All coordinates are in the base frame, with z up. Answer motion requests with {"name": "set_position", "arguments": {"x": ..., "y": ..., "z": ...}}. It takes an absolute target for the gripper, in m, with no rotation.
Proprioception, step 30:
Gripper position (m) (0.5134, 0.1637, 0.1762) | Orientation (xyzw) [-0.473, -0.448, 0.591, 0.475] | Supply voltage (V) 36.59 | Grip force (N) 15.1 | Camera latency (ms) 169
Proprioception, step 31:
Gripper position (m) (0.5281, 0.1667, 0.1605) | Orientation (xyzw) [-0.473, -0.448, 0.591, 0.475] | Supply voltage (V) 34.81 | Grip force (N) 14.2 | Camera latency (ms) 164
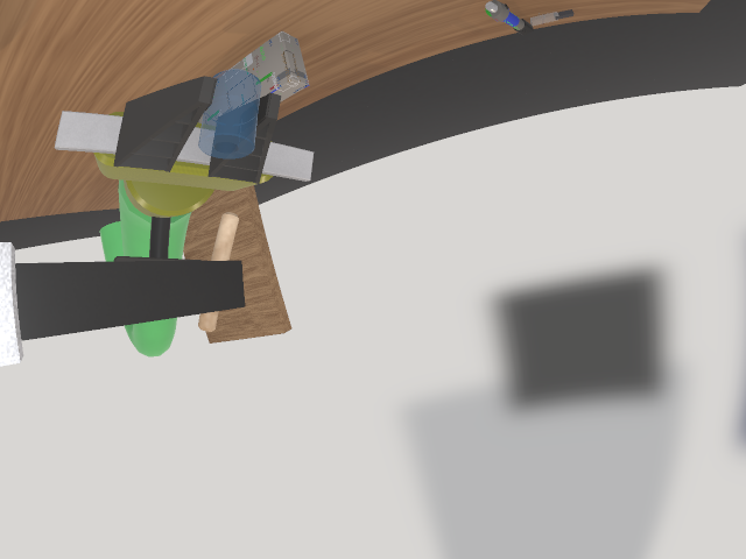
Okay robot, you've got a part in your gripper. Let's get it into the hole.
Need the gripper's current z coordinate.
0.1605
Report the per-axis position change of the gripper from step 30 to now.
(0.0147, 0.0030, -0.0157)
